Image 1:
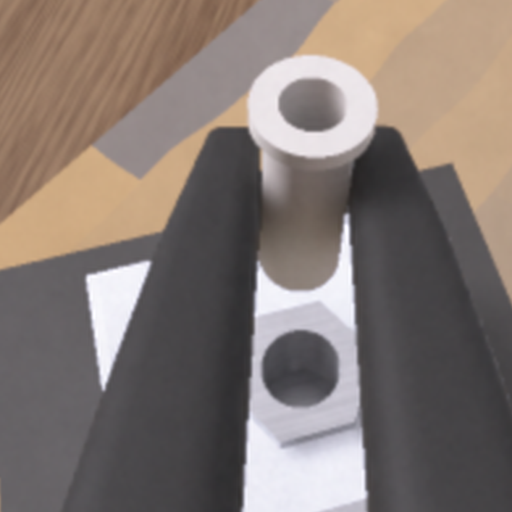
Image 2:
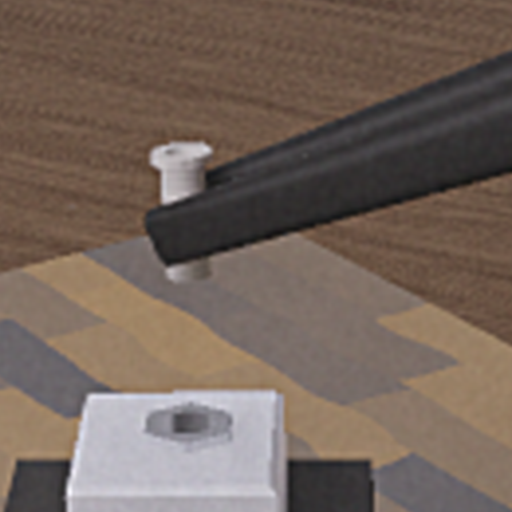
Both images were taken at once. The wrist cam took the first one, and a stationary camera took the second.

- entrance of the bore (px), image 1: [300, 368]
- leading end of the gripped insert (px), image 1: [299, 255]
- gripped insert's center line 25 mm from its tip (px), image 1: [312, 110]
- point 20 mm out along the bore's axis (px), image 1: [300, 297]
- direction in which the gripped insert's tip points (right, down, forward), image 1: [-0.07, 0.71, 0.70]
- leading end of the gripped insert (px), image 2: [189, 274]
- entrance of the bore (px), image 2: [187, 422]
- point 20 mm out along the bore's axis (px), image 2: [184, 333]
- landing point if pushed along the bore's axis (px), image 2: [195, 423]
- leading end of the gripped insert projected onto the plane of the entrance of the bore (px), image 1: [300, 380]
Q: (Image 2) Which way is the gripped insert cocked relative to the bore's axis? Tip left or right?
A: right
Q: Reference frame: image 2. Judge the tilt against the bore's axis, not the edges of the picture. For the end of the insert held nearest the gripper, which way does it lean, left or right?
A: left
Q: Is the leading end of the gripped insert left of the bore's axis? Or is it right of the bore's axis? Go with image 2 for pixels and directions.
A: right
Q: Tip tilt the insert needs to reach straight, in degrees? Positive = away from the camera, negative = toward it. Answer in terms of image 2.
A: +4°
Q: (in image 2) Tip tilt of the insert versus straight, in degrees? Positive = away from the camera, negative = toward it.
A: -4°
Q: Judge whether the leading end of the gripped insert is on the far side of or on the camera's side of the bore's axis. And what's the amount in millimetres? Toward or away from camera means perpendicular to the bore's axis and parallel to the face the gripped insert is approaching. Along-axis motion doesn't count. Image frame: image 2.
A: camera's side, 1 mm
